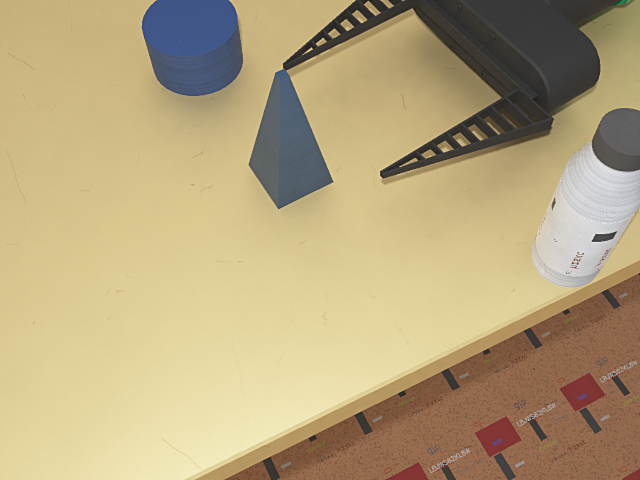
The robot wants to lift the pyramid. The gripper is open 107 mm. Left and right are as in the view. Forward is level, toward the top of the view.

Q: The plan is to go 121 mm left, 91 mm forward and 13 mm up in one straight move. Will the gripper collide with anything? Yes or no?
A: Yes
